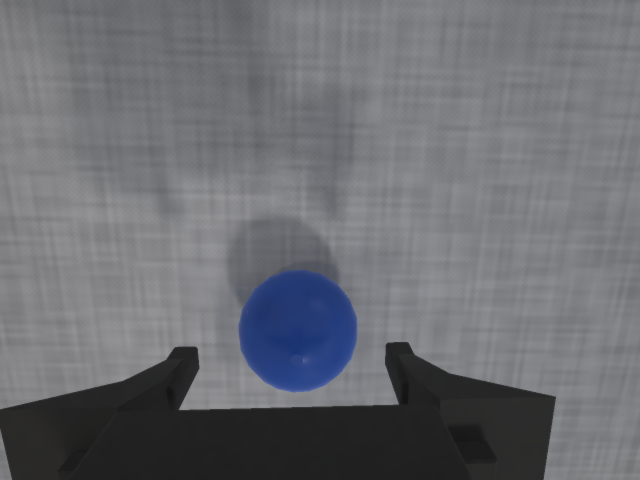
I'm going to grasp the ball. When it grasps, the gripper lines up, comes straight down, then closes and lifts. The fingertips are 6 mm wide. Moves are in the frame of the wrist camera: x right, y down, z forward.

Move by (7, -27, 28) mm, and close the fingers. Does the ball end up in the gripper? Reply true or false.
false

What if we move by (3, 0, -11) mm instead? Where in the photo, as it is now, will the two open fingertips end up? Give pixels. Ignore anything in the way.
(197, 369) and (401, 364)

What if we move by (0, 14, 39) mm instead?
(227, 362) and (370, 359)
